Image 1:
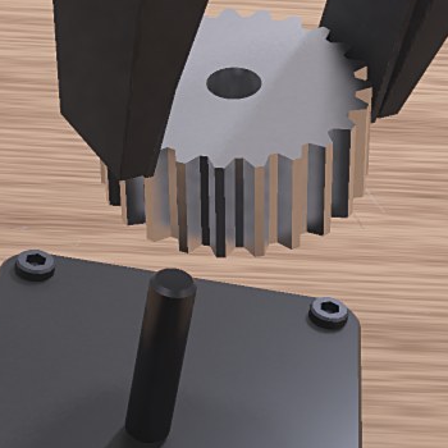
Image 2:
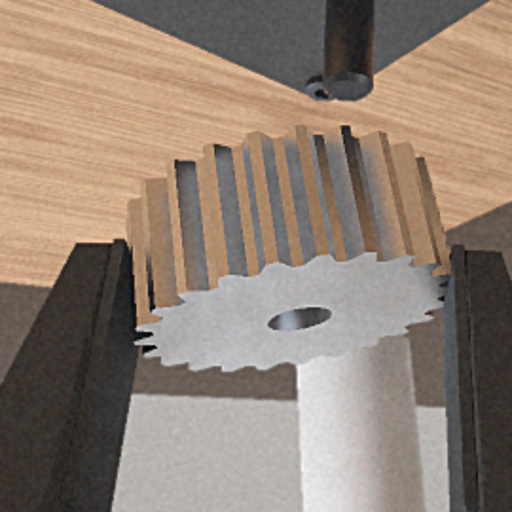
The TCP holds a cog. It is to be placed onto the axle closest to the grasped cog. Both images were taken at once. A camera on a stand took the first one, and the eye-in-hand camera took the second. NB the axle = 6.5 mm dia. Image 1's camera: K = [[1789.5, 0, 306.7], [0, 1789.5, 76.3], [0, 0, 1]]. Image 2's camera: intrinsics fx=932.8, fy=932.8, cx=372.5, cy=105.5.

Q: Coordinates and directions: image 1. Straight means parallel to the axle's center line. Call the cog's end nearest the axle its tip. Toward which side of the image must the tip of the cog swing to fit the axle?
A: Left
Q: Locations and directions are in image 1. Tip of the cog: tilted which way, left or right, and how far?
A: 9° to the right
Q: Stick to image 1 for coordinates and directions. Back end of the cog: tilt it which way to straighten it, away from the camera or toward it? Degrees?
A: Away from the camera, 7°
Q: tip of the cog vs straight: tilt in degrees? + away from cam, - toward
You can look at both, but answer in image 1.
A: +7°
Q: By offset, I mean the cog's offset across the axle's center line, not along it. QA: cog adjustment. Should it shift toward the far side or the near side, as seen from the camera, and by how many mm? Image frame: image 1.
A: Near side, 5.3 mm
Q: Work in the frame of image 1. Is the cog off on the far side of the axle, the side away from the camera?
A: Yes
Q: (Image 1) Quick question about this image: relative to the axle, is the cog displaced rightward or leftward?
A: It's displaced rightward.
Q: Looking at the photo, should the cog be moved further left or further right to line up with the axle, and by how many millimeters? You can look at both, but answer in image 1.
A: Further left, 5.3 mm
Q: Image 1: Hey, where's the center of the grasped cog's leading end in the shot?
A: (234, 170)
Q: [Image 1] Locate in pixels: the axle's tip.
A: (174, 279)
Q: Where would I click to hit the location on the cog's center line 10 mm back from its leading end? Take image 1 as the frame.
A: (234, 109)
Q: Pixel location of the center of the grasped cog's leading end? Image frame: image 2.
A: (281, 202)
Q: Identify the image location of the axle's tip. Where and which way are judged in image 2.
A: (347, 91)
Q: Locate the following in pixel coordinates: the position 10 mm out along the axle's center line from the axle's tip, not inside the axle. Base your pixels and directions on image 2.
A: (346, 161)
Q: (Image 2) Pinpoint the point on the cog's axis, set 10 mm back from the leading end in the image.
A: (294, 282)
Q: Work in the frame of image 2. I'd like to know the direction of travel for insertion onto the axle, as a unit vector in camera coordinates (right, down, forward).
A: [0.01, -0.85, 0.52]
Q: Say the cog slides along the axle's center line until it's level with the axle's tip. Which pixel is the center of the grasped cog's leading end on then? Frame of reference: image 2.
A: (288, 92)
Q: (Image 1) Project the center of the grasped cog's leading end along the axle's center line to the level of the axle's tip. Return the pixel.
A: (216, 264)
